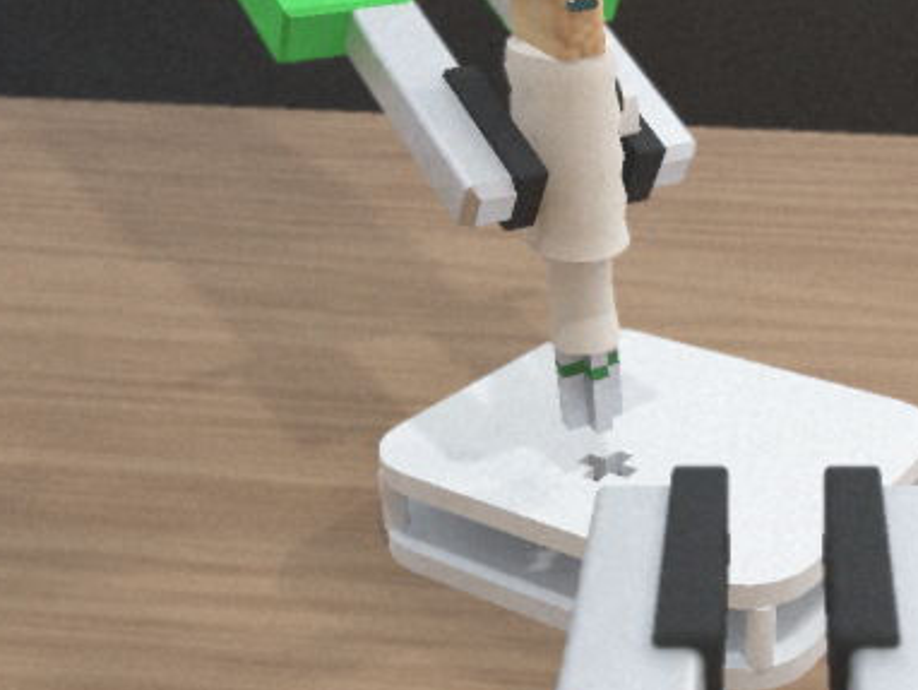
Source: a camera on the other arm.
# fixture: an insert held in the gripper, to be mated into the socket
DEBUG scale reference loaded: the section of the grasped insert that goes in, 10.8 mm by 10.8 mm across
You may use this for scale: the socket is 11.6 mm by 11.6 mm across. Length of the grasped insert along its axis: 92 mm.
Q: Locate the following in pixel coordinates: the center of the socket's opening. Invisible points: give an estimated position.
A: (607, 465)
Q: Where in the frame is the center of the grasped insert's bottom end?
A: (592, 419)
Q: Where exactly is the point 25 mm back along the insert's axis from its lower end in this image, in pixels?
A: (581, 296)
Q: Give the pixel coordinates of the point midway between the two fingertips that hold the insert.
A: (588, 190)
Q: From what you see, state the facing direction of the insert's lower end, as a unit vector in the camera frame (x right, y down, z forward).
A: [0.02, 0.89, 0.45]
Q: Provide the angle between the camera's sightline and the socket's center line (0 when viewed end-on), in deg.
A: 61
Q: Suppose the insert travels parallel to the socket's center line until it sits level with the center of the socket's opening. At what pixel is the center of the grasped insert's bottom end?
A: (595, 476)
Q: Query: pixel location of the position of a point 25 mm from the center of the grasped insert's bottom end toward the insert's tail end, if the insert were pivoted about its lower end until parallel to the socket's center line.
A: (587, 292)
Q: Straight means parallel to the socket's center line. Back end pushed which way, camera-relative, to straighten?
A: Away from the camera.
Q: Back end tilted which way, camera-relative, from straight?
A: Toward the camera.
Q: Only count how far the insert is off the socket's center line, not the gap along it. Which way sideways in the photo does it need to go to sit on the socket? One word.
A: right
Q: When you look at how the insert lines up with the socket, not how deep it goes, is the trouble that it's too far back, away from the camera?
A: No
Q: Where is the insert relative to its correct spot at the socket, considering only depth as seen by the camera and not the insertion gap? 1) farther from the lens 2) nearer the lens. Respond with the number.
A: 2
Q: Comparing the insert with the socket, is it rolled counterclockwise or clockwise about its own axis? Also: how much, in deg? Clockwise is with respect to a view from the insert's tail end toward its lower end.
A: 29° clockwise
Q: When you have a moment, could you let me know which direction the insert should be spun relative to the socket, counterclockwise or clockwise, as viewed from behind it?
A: Counterclockwise
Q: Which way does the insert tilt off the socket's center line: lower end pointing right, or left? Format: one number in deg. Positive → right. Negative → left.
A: +2
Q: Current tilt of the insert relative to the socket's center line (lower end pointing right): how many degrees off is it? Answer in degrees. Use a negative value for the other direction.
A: +2
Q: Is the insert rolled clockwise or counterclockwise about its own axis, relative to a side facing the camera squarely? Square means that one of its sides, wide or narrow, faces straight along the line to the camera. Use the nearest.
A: Counterclockwise
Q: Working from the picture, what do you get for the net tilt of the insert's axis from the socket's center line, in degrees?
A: 4
